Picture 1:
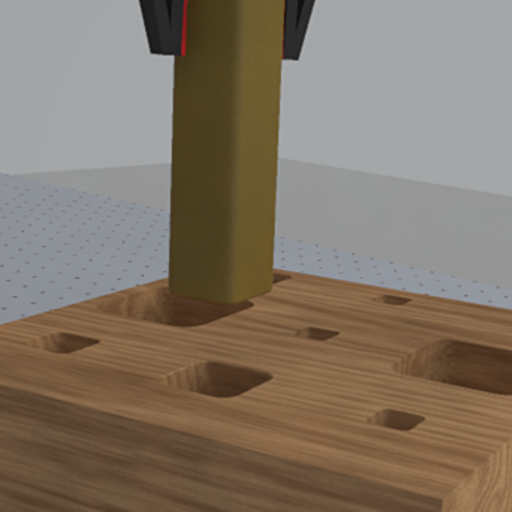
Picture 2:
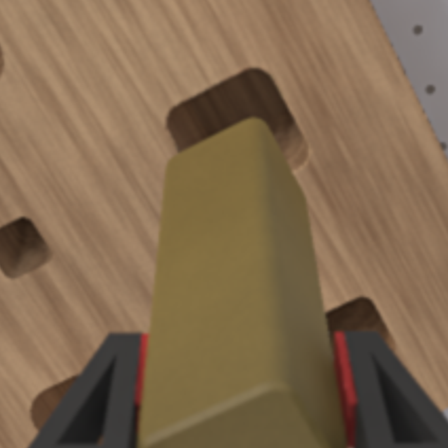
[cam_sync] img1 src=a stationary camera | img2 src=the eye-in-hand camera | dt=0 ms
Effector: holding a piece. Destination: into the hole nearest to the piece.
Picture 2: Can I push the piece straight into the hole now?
Yes. It's lined up and straight, so push it straight in.
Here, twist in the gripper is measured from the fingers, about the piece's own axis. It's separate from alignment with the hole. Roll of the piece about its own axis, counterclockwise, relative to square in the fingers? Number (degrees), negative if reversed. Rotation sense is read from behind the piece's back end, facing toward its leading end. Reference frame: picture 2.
27.7
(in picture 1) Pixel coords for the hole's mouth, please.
(215, 378)
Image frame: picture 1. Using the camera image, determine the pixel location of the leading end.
(220, 292)
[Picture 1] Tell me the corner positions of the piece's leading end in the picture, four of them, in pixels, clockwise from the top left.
(167, 293), (211, 279), (272, 291), (230, 305)
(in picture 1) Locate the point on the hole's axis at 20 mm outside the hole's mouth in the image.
(218, 299)
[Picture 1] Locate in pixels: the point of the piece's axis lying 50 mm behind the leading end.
(227, 85)
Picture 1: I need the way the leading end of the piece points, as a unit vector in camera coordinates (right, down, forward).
[-0.06, 0.98, 0.17]
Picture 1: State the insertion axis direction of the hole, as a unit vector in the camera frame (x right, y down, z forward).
[-0.06, 0.98, 0.17]
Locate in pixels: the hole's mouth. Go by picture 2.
(238, 137)
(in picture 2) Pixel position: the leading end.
(236, 183)
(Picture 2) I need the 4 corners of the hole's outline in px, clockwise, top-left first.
(158, 114), (263, 61), (316, 160), (214, 210)
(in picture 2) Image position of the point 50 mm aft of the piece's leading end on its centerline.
(241, 324)
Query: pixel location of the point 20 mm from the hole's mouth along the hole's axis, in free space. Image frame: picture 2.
(240, 177)
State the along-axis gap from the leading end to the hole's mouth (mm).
22 mm
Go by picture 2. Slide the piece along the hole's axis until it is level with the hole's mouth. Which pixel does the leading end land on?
(234, 139)
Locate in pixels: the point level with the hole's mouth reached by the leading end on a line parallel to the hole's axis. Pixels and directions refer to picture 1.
(217, 377)
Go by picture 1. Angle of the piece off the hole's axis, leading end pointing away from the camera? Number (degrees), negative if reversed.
-0.1
